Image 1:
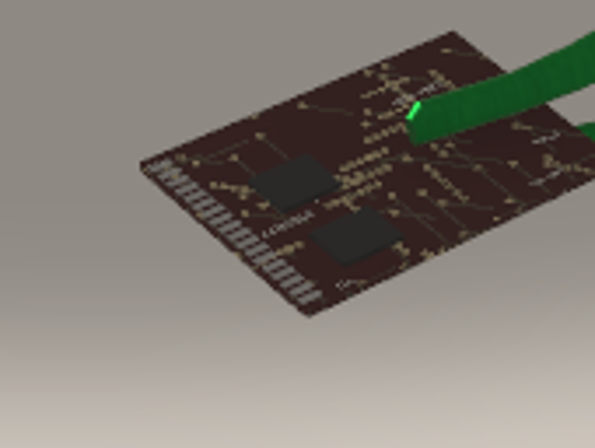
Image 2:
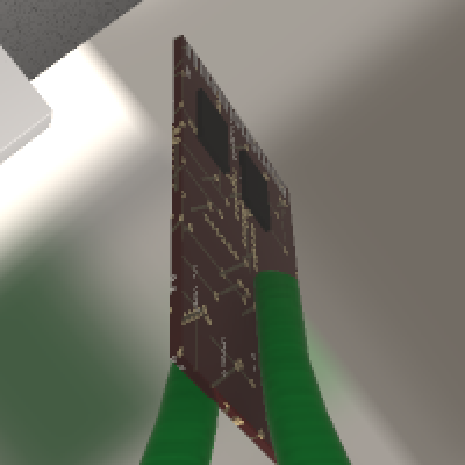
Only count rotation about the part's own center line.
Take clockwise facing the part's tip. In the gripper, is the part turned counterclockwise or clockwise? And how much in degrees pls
clockwise, 25.2°
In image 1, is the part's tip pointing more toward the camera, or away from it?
toward
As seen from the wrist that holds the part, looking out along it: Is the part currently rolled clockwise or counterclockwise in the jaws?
counterclockwise
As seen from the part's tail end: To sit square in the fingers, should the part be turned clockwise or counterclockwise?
clockwise
